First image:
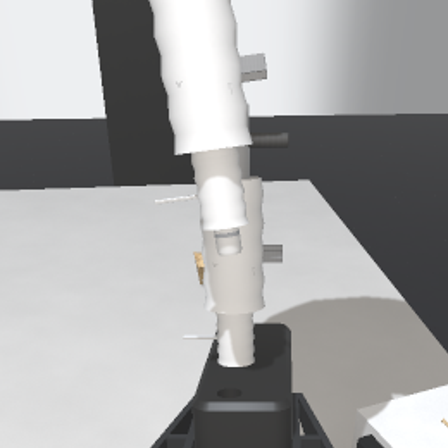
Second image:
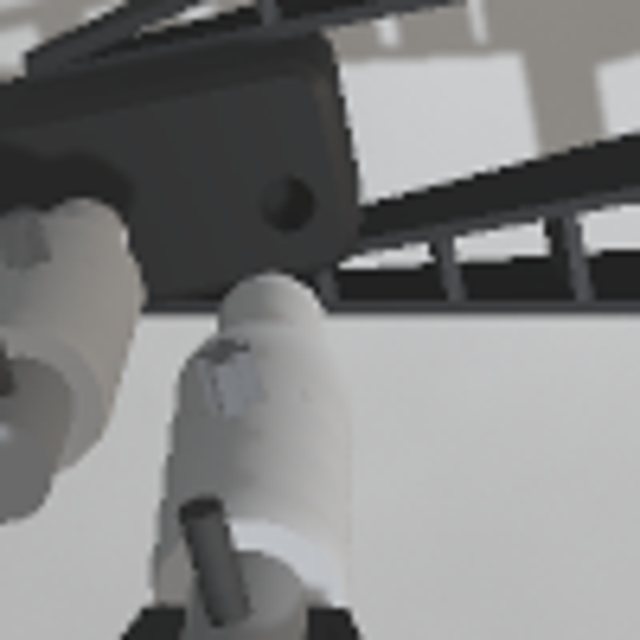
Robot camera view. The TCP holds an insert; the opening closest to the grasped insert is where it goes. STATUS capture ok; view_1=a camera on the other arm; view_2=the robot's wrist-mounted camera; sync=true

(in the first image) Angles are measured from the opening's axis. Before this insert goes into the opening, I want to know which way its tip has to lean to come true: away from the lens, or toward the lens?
Away from the lens
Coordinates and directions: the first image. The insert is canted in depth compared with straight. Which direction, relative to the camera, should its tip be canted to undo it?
Away from the camera
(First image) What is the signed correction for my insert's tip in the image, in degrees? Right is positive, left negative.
-7°
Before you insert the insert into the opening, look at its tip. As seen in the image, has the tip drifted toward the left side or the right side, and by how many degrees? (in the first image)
The right side, 7 degrees
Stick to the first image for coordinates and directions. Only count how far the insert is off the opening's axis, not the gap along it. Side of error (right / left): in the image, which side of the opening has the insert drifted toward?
Right
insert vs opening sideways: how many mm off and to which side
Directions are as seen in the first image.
1.1 mm, right
